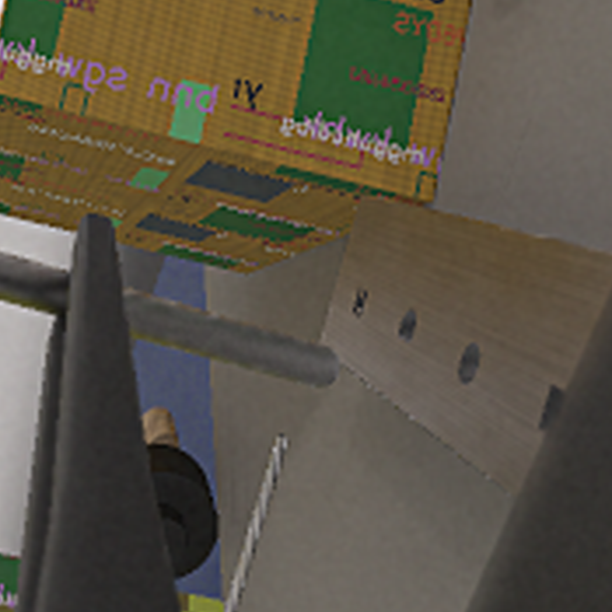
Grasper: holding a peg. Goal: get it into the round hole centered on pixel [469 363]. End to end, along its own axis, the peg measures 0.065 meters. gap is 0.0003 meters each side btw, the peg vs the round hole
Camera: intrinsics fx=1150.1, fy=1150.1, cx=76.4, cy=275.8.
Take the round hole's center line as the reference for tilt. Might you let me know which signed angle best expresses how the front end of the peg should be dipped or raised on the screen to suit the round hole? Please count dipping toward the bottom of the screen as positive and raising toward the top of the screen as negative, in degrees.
-2°
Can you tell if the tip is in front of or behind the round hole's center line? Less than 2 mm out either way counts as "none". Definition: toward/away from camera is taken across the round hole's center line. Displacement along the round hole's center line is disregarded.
In front
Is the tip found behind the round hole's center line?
No
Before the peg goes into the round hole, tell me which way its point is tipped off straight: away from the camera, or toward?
Away
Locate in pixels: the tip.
(336, 371)
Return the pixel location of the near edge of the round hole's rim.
(478, 365)
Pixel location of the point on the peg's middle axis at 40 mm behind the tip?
(42, 287)
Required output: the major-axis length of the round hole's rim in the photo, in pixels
44 px
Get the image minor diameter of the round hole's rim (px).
19 px
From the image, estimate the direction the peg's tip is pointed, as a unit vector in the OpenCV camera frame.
[0.93, 0.27, 0.26]
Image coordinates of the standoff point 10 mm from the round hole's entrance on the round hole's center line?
(402, 347)
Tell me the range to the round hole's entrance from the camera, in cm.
17.2 cm
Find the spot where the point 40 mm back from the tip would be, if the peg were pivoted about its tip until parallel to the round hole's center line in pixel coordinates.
(30, 299)
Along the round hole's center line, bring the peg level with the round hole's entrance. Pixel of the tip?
(506, 411)
